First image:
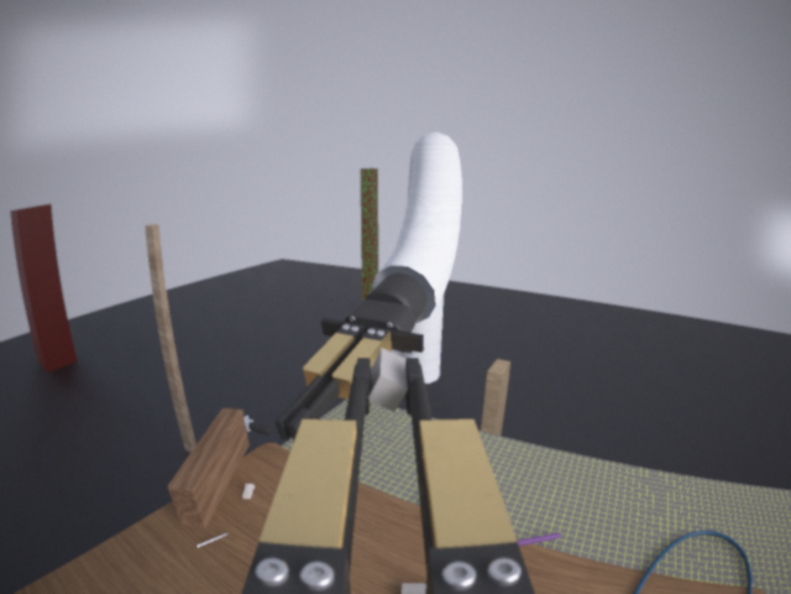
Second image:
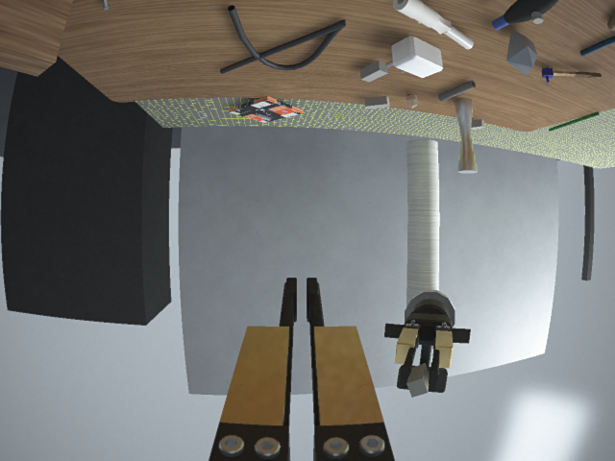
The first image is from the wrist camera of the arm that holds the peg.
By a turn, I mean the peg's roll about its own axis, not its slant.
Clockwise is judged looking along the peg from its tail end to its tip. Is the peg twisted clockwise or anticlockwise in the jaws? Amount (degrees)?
clockwise, 26 degrees
